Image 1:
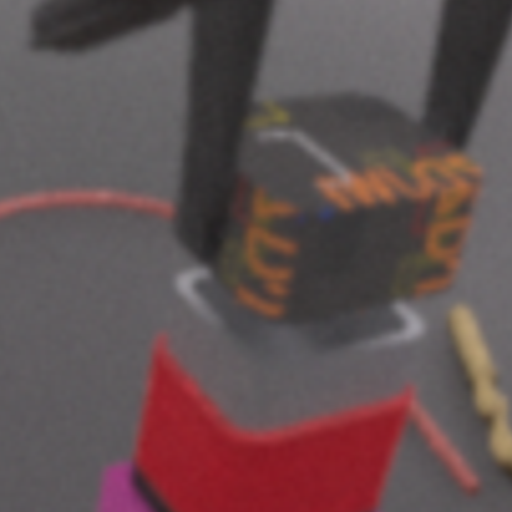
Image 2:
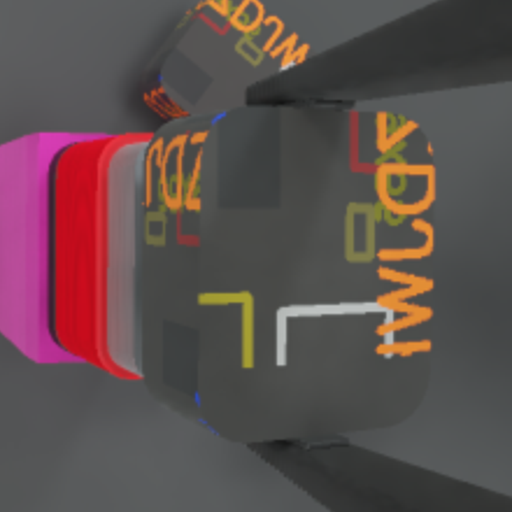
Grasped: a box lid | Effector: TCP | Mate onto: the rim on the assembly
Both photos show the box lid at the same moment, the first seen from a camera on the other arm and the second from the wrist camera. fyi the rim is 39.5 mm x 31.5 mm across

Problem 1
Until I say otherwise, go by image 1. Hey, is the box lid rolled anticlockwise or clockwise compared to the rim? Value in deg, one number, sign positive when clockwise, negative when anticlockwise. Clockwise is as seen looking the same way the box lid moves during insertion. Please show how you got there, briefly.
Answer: Across its leading end, its midline runs from (208, 273) to (407, 235)
Matched to the rim, that would run from (208, 273) to (407, 235)
So it's rolled about 0°
Answer: 0

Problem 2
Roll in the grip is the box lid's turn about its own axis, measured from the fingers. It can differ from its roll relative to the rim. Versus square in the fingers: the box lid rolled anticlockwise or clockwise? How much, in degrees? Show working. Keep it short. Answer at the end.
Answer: Across its leading end, its midline runs from (208, 273) to (407, 235)
Square in the fingers, that would run from (208, 273) to (407, 235)
So it's rolled about 0°
Answer: 0°

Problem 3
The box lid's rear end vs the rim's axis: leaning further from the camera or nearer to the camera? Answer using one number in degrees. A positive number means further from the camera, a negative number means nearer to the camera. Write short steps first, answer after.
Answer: Leading end at (312, 253)
20 mm back along its center line: (335, 155)
If it were straight, that would be at (335, 155)
The difference has a component of 0.0 px nearer to the camera
At about 2.49 px/mm, that's 0.0 / 2.49 = 0.0 mm
Its rear end leans asin(0.0 / 20) = 0° that way
Answer: 0

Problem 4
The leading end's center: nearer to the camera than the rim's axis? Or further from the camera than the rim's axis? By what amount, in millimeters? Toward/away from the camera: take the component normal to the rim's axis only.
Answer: 0.0 mm
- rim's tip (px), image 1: (300, 304)
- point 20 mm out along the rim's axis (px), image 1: (322, 210)
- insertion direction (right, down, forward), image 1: [-0.07, 0.82, 0.57]
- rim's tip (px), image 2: (224, 260)
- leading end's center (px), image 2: (253, 264)
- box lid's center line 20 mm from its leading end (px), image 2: (317, 273)
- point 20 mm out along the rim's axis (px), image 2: (280, 268)
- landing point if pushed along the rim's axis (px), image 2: (224, 260)
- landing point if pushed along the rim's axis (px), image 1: (300, 304)
